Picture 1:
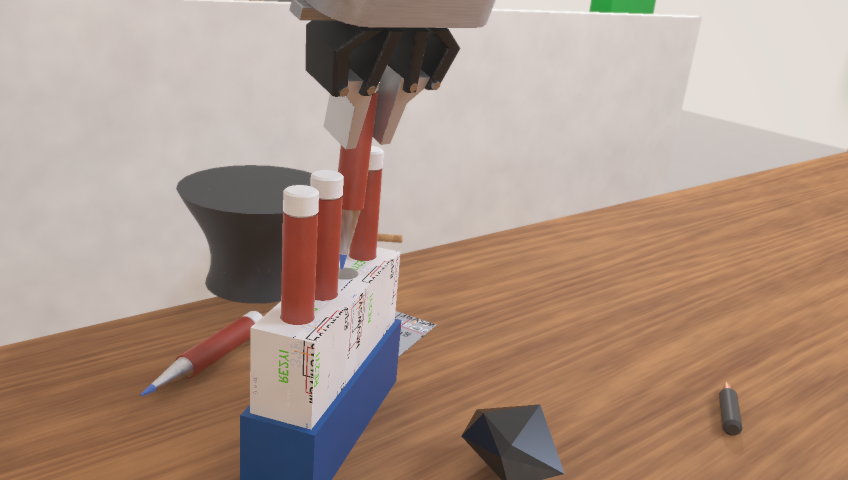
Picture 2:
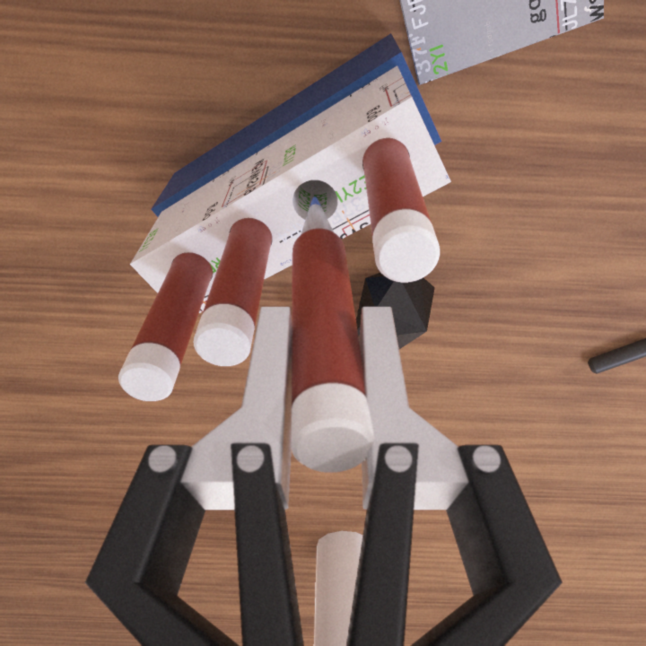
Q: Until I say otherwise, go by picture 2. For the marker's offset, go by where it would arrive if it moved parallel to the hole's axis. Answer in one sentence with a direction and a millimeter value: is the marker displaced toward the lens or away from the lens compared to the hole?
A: It is displaced 1.8 mm toward the lens.

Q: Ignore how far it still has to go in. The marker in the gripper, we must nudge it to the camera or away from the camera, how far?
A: Away from the camera, 1.8 mm.

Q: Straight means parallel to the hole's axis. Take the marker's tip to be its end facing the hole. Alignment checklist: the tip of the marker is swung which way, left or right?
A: left

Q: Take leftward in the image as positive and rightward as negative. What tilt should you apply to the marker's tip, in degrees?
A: -3.5°

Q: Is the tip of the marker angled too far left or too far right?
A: Too far left
